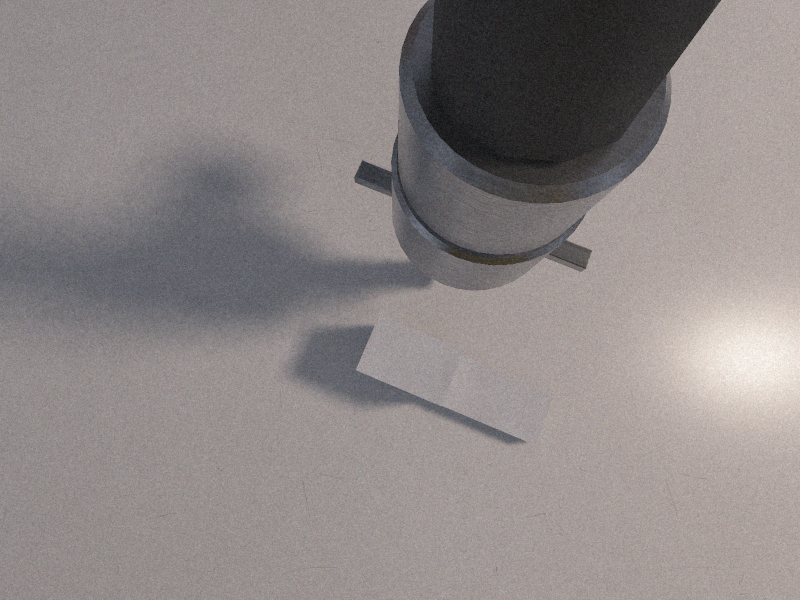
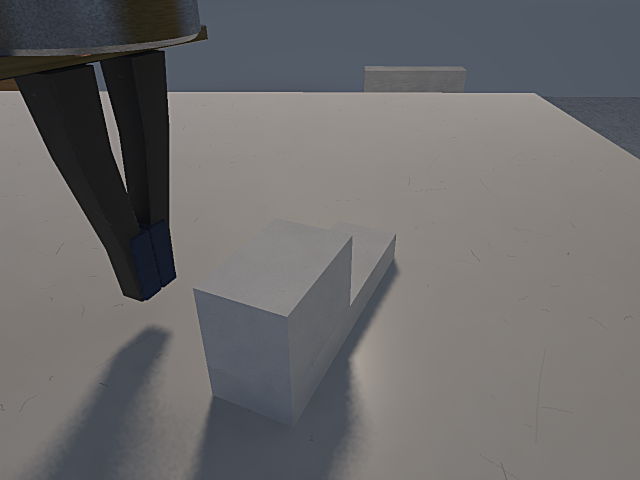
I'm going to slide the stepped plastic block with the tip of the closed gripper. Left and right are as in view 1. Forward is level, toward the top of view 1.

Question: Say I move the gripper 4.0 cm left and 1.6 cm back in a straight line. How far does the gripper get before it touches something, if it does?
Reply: All the way
